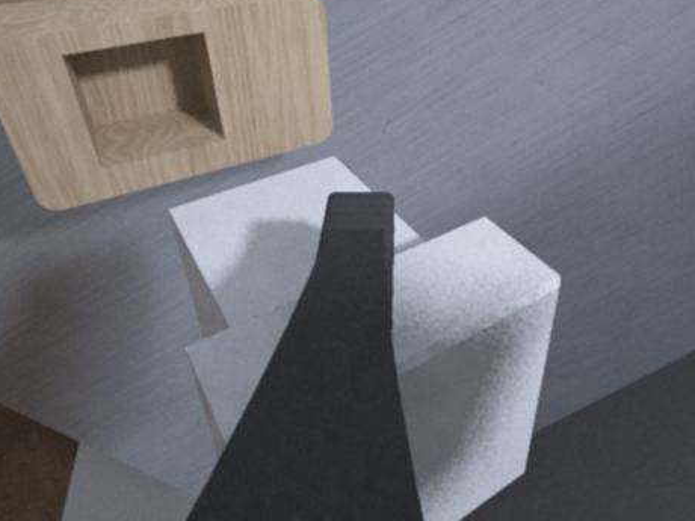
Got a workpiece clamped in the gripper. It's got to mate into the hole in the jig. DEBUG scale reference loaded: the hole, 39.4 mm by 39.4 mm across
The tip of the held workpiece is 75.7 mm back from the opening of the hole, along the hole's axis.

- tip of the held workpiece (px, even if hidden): (265, 244)
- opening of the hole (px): (151, 101)
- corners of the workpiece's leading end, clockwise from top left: (174, 209), (327, 159), (336, 271), (205, 328)
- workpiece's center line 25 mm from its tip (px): (313, 311)
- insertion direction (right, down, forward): [-0.47, -0.51, 0.72]
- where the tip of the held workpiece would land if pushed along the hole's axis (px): (197, 102)
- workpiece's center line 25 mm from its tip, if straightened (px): (302, 320)
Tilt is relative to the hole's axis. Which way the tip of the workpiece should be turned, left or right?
It should be turned to the right.
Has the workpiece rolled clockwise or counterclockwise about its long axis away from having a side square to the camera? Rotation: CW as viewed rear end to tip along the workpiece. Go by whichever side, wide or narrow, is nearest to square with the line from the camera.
clockwise
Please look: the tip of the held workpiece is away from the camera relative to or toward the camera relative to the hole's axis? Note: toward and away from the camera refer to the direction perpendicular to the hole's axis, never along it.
away
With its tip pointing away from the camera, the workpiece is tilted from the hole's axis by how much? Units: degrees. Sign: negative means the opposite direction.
+2
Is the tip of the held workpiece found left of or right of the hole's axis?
right
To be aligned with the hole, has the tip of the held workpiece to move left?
yes
